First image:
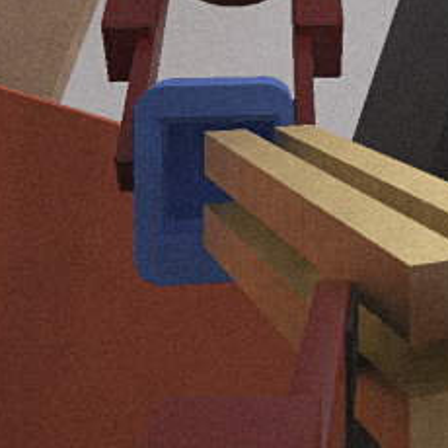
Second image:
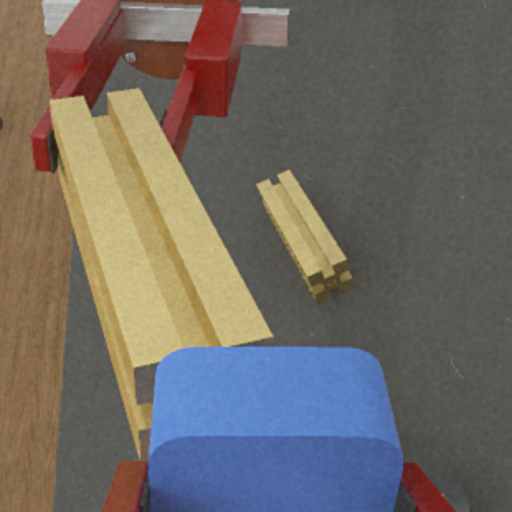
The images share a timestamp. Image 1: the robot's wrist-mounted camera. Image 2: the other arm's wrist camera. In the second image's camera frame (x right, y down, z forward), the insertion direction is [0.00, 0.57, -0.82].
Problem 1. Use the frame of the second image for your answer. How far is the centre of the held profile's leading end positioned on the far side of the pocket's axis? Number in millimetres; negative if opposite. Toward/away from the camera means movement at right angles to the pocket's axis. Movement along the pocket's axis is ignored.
-0.5
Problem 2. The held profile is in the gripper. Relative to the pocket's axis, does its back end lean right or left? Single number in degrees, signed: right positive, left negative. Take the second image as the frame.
-17
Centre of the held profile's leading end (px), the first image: (259, 183)
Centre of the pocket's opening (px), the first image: (217, 178)
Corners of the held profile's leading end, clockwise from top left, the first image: (204, 132), (312, 124), (312, 233), (203, 246)
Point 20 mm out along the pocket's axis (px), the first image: (212, 194)
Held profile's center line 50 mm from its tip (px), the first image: (324, 229)
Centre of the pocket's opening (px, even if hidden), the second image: (261, 437)
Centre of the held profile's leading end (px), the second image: (205, 402)
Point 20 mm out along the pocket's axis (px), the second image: (256, 366)
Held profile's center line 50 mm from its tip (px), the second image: (150, 265)
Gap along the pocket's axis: 9.3 mm
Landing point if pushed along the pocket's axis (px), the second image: (204, 436)
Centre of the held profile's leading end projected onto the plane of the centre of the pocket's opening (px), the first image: (260, 176)
